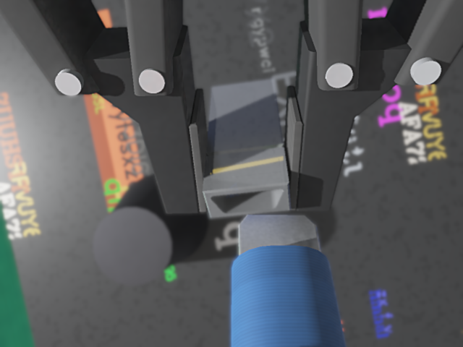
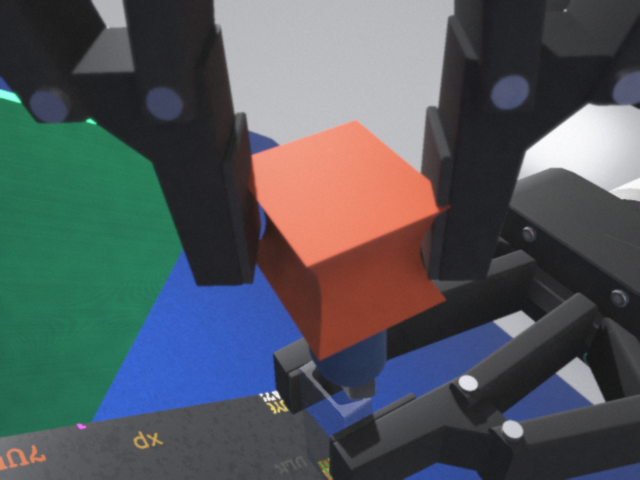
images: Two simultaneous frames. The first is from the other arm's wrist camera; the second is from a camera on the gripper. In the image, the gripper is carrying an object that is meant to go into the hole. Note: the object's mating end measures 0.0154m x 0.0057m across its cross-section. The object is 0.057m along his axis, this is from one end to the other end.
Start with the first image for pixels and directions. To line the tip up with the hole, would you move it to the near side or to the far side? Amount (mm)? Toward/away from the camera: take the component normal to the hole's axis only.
0.7 mm to the far side

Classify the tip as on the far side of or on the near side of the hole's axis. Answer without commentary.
near side

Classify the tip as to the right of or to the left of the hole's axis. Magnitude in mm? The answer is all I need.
5.6 mm right

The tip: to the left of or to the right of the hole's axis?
right

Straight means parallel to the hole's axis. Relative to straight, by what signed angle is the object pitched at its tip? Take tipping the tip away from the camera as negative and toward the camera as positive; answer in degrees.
+2°

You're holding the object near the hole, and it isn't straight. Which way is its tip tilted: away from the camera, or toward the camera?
toward

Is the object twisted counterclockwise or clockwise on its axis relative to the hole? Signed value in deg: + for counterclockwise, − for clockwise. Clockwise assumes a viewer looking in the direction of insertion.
-9

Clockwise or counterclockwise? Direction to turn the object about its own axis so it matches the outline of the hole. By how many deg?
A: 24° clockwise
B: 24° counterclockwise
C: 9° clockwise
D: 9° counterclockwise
D

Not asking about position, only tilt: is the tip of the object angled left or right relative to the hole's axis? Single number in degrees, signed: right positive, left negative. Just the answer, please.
0

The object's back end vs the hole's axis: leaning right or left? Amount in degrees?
0°
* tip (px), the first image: (275, 221)
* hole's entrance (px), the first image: (247, 202)
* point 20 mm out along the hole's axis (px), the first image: (250, 281)
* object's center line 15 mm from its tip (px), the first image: (281, 287)
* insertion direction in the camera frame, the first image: [0.01, -0.67, 0.74]
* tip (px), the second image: (349, 381)
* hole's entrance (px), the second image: (334, 383)
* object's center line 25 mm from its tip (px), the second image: (344, 310)
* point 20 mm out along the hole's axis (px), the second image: (332, 330)
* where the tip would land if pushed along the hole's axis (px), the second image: (349, 398)
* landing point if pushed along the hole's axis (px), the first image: (273, 198)

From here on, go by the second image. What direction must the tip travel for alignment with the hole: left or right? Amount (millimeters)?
3.7 mm left

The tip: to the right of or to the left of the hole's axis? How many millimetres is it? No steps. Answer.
3.7 mm right
